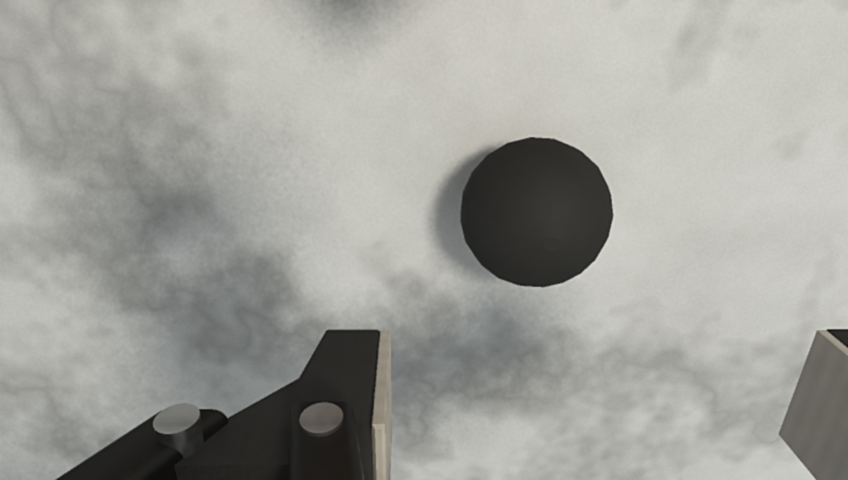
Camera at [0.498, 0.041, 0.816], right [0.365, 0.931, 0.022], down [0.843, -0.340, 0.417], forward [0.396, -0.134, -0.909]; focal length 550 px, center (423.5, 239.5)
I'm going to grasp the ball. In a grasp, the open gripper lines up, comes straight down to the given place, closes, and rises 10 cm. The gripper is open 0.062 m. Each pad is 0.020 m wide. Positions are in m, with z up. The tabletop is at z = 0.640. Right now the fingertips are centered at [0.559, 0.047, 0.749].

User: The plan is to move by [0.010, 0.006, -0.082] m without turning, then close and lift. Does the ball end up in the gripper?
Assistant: Yes

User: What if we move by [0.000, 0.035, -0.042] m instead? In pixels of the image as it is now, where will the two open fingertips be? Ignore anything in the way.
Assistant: [549, 204] and [836, 206]

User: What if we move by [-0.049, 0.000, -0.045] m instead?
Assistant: [299, 39] and [621, 43]

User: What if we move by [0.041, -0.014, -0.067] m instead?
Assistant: [408, 352] and [617, 352]
